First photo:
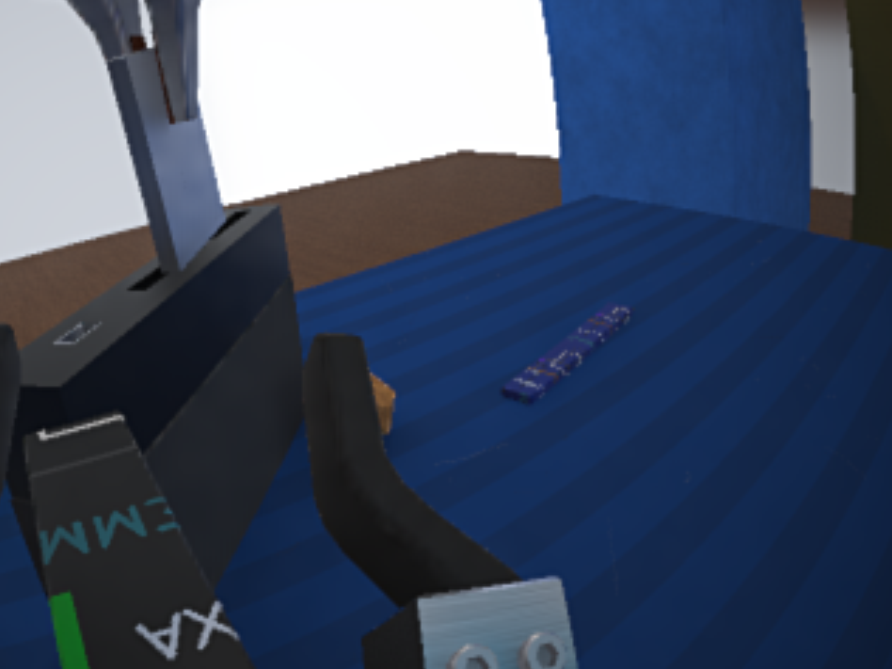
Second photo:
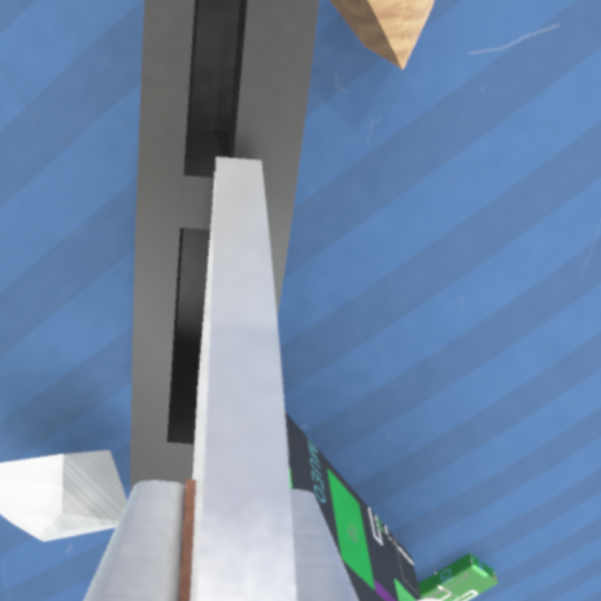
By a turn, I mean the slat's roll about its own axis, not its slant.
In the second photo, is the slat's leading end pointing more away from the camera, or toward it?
away
